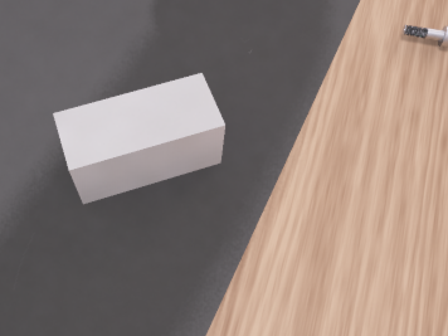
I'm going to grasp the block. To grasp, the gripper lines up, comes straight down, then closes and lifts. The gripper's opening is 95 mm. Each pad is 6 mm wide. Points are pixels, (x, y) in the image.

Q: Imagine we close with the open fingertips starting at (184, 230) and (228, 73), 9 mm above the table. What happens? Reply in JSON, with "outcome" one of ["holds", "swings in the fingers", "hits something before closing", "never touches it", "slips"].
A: {"outcome": "slips"}
